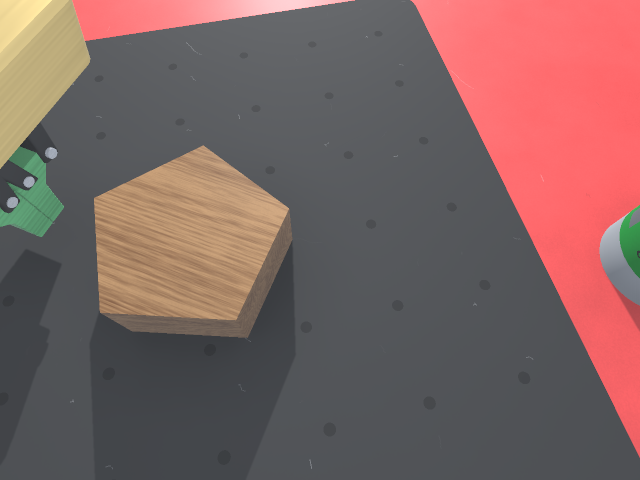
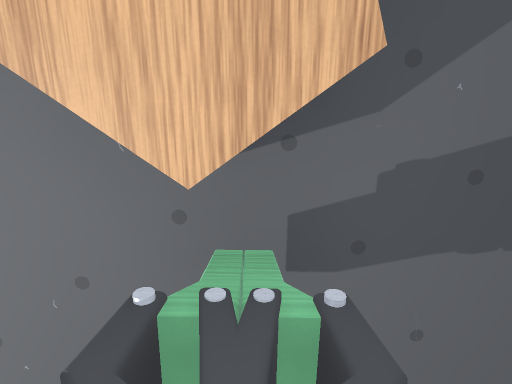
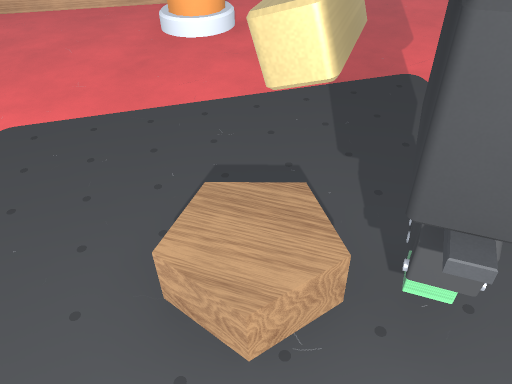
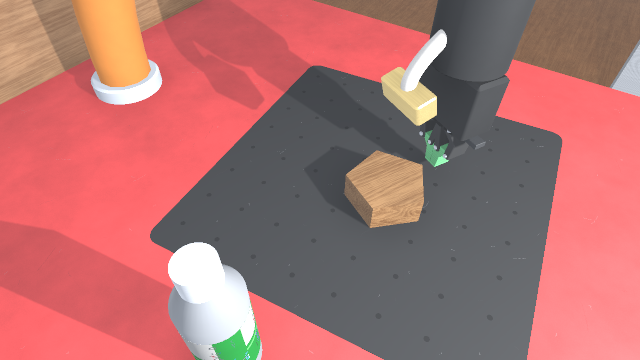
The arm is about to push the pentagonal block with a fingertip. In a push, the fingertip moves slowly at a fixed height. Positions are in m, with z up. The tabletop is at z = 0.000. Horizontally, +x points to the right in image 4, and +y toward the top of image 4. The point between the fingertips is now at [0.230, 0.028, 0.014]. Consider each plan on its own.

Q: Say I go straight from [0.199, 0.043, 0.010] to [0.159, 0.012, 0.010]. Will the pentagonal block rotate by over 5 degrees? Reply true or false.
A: true

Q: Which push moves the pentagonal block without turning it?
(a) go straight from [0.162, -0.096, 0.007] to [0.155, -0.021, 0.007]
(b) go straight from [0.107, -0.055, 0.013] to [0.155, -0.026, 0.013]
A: (b)

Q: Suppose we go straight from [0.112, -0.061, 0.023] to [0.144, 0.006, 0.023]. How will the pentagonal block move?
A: It slides, and turns clockwise by about 35° (seen from above).
